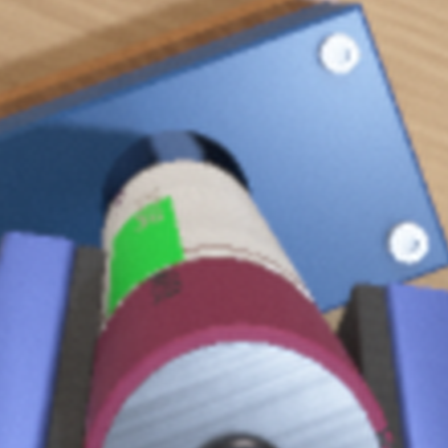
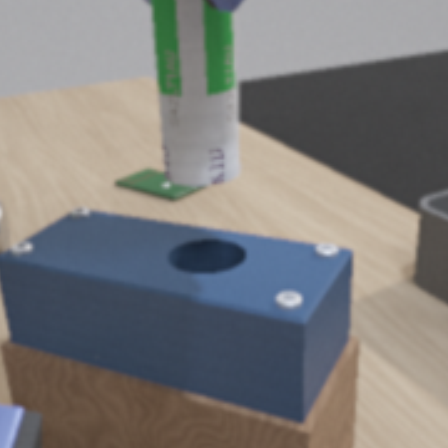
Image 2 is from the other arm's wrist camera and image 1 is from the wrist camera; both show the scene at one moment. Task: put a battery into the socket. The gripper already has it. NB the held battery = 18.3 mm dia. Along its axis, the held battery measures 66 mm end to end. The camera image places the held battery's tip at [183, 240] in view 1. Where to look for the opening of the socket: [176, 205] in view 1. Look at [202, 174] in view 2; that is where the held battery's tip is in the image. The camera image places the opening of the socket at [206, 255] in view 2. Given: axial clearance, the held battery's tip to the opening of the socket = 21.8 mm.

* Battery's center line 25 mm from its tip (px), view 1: [196, 298]
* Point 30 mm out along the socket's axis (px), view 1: [189, 258]
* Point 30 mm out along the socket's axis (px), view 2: [200, 142]
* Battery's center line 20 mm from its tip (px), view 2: [197, 92]
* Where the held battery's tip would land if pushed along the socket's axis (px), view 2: [206, 255]
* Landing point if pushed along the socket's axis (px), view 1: [174, 204]
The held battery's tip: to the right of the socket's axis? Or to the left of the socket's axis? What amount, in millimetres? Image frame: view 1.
0.3 mm left
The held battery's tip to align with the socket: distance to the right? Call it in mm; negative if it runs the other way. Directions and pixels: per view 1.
0.3
